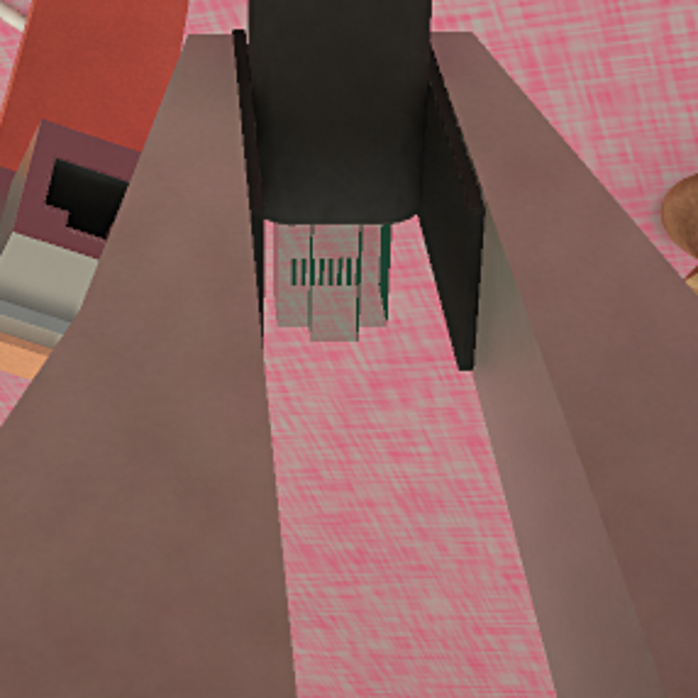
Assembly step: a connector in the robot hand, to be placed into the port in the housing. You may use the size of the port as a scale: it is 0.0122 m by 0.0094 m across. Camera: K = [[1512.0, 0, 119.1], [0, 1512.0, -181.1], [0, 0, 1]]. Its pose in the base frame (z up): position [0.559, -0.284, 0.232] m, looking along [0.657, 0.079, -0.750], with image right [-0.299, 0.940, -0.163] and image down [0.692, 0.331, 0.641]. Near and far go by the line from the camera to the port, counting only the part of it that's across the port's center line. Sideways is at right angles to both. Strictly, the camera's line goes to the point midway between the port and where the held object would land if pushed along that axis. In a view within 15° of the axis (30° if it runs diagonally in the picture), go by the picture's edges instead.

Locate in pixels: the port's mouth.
(94, 195)
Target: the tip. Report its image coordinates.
(328, 308)
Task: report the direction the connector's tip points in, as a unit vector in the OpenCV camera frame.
[0.03, 0.93, 0.36]
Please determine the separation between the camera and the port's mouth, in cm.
20.2 cm
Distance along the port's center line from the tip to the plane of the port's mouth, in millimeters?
26.6 mm
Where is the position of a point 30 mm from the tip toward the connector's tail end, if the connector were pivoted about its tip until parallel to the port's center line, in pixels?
(452, 156)
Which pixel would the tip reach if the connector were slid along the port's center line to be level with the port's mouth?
(241, 414)
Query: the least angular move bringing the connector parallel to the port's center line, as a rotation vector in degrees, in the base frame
[0, 20, -22]
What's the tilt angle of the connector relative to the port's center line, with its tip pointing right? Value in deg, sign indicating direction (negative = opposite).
27
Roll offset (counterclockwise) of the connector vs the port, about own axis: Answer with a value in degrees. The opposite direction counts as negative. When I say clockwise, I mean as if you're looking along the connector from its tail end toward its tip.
5
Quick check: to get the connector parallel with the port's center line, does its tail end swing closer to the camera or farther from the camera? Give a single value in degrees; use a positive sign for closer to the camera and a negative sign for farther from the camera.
11
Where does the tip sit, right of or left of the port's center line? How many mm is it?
Right, 29.8 mm
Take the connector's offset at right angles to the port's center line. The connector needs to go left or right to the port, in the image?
Left
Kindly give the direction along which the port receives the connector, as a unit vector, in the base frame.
[1.00, 0.00, 0.00]
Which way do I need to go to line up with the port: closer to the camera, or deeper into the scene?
Deeper into the scene.
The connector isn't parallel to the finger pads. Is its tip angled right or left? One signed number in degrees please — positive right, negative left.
0
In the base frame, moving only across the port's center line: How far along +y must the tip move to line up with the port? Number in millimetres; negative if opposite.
-23.0
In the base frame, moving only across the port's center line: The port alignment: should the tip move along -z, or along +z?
-z
